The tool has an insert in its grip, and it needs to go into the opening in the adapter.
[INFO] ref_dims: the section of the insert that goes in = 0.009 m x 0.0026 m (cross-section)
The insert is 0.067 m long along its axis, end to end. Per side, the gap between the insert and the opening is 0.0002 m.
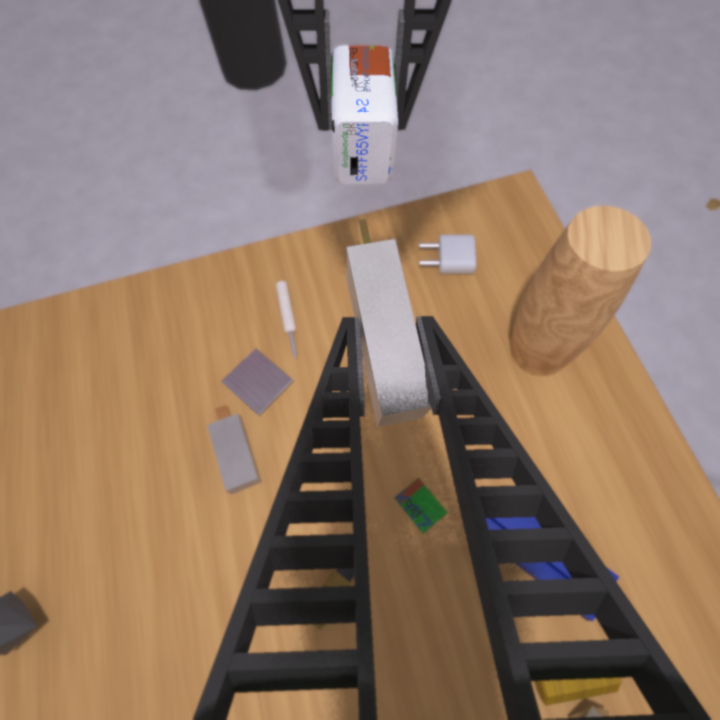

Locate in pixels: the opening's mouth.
[354, 166]
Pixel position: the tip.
[361, 225]
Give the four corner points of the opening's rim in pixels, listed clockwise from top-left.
[350, 156], [358, 156], [358, 175], [350, 175]
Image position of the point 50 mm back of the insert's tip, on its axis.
[391, 363]
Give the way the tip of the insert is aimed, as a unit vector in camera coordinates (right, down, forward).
[-0.19, -0.95, 0.25]
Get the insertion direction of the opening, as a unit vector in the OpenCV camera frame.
[-0.03, -0.93, 0.36]
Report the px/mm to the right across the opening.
2.8
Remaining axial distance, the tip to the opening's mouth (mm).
26 mm
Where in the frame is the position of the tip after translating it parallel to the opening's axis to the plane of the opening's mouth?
[359, 166]
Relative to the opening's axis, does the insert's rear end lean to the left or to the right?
Right
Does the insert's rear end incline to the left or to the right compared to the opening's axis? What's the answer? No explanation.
Right
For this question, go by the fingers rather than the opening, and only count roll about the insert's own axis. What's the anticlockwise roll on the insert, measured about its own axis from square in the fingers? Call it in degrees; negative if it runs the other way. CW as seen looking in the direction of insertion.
0
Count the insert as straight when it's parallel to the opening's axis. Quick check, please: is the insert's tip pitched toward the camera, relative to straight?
Yes
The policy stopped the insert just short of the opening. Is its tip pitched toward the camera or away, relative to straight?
Its tip is pitched toward the camera.
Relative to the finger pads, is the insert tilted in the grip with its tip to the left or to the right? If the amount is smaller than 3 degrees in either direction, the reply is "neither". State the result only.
Left
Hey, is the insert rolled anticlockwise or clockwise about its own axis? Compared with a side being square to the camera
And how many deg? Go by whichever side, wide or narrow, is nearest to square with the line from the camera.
Clockwise, 8 degrees
